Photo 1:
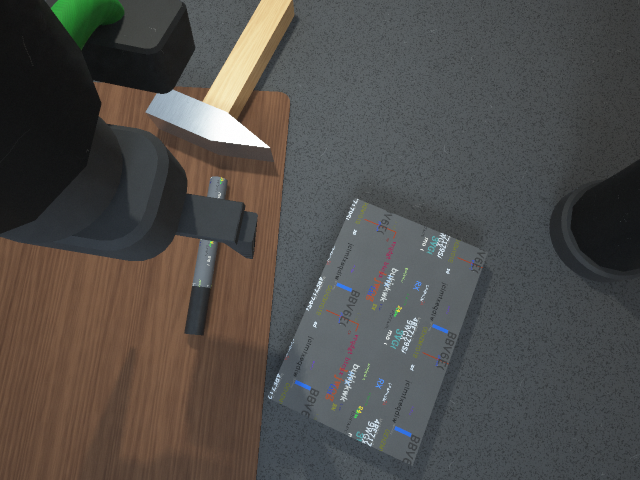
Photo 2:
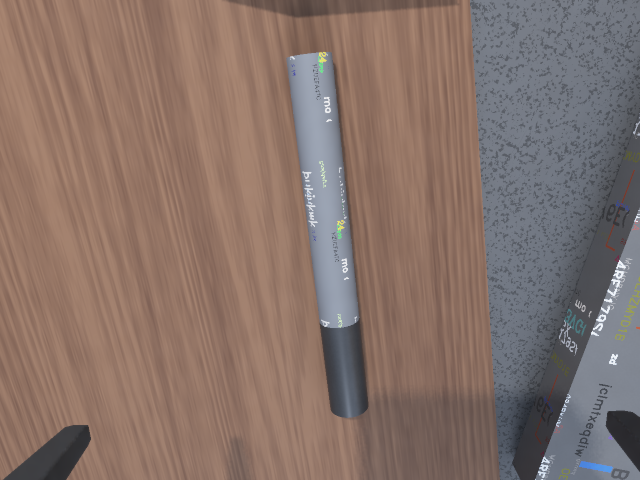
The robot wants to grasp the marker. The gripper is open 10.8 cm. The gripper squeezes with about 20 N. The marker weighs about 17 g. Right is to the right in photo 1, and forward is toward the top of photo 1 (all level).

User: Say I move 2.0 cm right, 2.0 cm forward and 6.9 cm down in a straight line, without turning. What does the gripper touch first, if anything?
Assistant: Nothing
